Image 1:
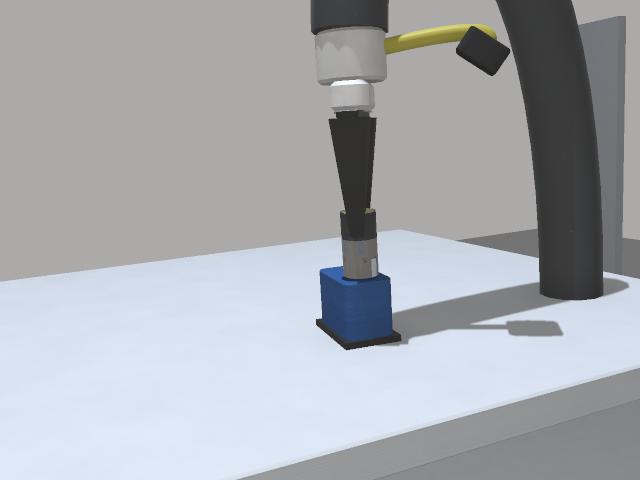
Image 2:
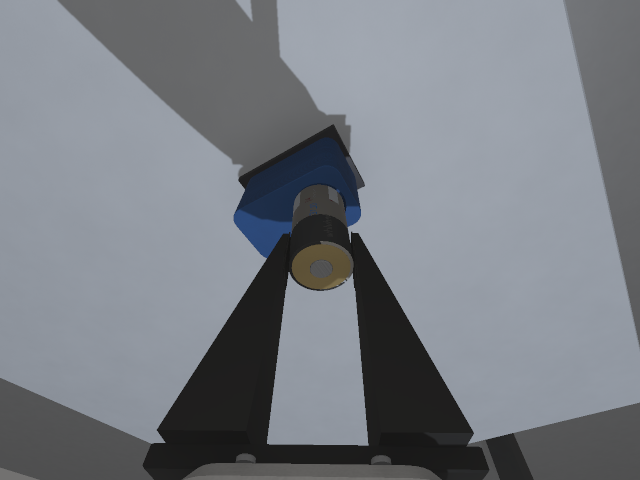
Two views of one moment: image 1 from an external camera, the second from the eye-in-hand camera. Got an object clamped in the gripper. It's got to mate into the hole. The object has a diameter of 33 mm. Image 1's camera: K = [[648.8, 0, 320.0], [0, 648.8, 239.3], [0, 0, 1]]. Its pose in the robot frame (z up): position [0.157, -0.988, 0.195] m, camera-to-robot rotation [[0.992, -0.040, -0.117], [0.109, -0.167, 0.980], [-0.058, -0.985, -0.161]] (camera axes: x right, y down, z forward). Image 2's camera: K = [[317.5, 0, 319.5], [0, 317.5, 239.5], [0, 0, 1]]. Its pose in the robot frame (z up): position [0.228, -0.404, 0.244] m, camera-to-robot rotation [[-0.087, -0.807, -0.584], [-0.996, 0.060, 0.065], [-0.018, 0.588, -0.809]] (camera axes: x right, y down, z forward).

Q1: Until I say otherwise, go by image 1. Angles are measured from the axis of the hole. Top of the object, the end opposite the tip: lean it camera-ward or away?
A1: Away
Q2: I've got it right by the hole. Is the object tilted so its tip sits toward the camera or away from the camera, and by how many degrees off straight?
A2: Tip away from the camera, 2°
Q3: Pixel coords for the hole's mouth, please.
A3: (359, 277)
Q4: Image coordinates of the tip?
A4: (361, 274)
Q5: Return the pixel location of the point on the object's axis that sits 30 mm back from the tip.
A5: (359, 243)
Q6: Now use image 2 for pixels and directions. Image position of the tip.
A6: (318, 207)
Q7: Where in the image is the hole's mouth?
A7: (320, 206)
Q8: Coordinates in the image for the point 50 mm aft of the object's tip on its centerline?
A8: (320, 254)
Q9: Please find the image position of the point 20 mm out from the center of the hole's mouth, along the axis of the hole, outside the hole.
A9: (319, 223)
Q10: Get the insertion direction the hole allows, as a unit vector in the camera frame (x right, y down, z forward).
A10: [0.02, -0.59, 0.81]
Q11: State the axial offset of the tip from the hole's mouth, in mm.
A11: 2.4 mm
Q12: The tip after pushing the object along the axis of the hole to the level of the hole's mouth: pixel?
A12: (318, 205)
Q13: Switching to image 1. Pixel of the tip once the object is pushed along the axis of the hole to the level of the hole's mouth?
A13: (361, 277)
